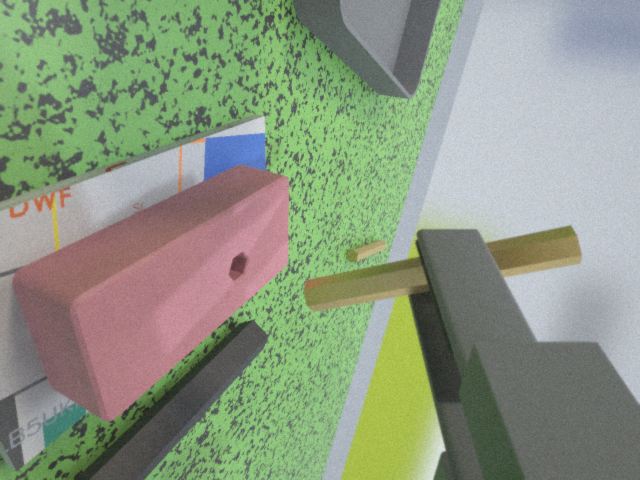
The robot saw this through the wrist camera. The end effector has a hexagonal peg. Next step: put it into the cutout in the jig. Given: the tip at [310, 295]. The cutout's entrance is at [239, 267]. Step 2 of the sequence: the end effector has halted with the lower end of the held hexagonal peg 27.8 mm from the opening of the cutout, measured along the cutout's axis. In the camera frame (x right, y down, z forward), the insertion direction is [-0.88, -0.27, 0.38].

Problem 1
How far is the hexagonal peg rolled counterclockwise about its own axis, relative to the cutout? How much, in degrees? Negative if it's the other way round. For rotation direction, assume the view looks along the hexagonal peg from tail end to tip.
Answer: 6

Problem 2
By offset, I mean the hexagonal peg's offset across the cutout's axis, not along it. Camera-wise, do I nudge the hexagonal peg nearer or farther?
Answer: farther

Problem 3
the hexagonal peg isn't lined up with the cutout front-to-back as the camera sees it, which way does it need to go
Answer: back, away from the camera

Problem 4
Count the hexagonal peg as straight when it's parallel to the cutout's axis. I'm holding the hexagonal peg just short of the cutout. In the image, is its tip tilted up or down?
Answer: Down

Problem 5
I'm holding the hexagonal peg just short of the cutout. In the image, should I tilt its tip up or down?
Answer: Up
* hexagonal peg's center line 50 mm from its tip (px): [483, 262]
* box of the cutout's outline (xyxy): [229, 253, 247, 280]
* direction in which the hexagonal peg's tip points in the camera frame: [-0.92, 0.22, 0.33]
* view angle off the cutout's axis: 59°
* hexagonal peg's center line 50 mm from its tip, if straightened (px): [480, 358]
